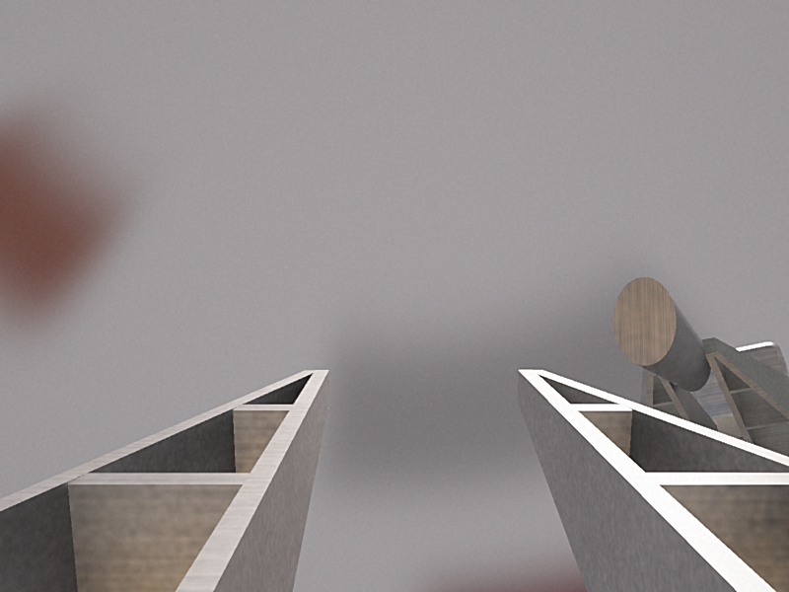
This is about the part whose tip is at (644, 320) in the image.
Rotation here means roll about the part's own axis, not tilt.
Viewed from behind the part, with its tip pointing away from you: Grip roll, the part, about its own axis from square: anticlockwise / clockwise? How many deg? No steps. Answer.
Anticlockwise, 11 deg
